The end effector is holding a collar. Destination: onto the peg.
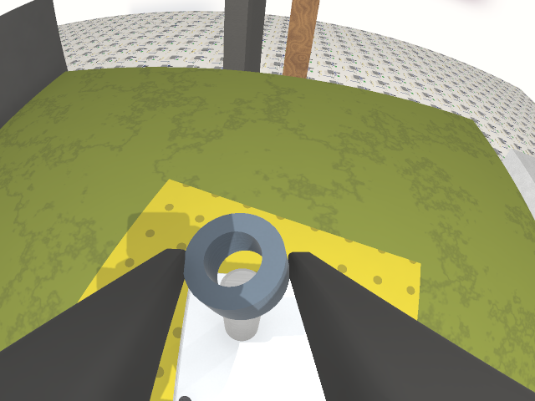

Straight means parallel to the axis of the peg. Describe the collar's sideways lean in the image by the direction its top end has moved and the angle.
Left, 14°
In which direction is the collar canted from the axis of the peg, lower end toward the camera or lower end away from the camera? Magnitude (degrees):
away, 6°
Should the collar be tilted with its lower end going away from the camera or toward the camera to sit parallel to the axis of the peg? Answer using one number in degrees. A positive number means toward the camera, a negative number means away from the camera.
6
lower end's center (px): (242, 274)
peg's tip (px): (242, 286)
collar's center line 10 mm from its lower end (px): (235, 263)
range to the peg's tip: 10.9 cm
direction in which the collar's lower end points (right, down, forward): [0.16, 0.56, 0.81]
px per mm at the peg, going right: 2.7
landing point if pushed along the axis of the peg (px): (242, 287)
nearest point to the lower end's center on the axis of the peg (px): (243, 273)
